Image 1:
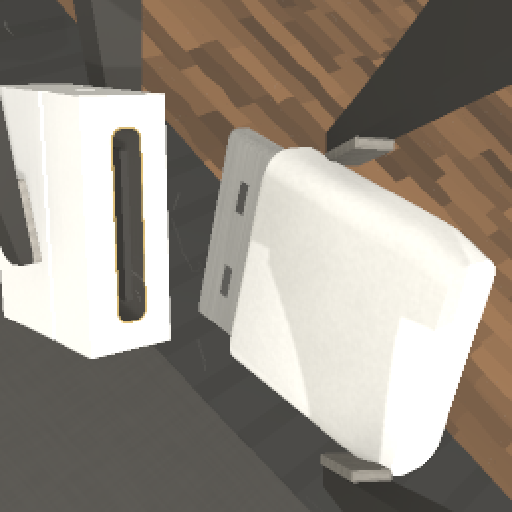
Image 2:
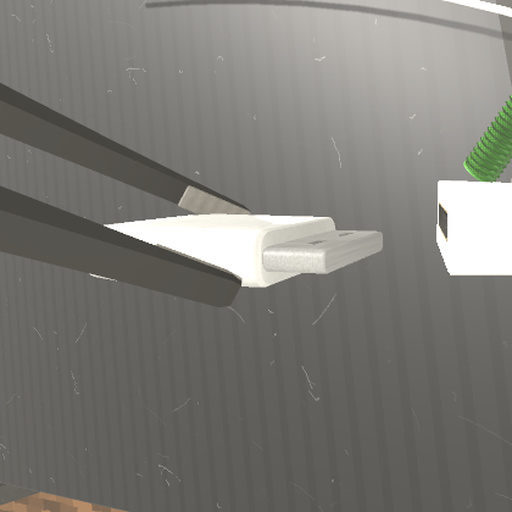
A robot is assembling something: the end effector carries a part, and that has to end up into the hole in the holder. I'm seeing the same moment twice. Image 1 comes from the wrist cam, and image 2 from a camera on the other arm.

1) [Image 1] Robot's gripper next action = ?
Tilt the part's back end 15° up in the image and 7° closer to the camera, pivoting on its leading end. Shift the part 4.4 mm down in the image and 4.9 mm closer to the camera. Then push it straight in.

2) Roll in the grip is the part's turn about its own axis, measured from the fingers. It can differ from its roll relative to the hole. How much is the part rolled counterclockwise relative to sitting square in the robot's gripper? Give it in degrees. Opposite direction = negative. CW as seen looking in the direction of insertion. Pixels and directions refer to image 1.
13
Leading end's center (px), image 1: (223, 223)
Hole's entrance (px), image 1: (129, 227)
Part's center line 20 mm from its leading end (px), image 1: (312, 284)
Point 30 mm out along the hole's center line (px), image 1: (248, 262)
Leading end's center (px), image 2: (357, 250)
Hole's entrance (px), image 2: (442, 219)
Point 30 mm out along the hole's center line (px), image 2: (287, 216)
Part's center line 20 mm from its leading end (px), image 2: (260, 246)
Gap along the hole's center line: 16.5 mm
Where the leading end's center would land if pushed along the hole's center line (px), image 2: (442, 251)
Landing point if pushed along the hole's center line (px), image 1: (161, 207)
